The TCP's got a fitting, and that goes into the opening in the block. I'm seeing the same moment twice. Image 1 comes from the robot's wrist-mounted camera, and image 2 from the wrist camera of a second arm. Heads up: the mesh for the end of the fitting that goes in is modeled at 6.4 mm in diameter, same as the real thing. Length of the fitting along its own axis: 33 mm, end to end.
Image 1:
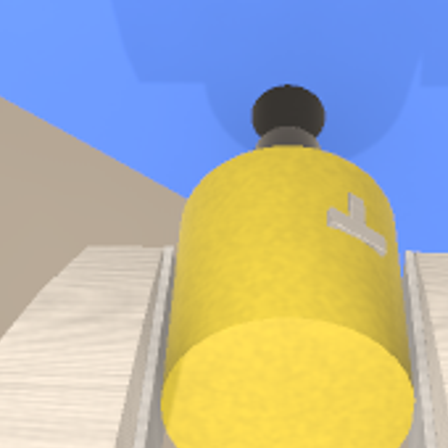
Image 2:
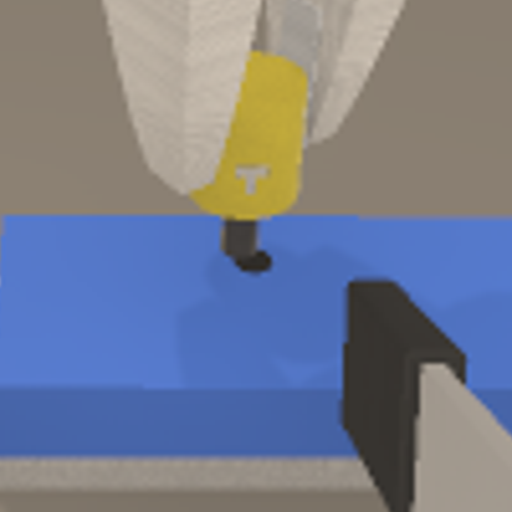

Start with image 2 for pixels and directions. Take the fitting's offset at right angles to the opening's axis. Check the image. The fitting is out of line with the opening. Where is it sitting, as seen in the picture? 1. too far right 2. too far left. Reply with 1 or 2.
2
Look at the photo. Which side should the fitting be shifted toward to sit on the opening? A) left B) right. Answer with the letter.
B
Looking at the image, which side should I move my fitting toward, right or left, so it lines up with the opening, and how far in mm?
Right, 2.6 mm
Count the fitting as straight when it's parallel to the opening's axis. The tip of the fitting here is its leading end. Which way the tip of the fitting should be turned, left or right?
It should be turned to the left.
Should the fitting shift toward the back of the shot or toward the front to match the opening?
Toward the front
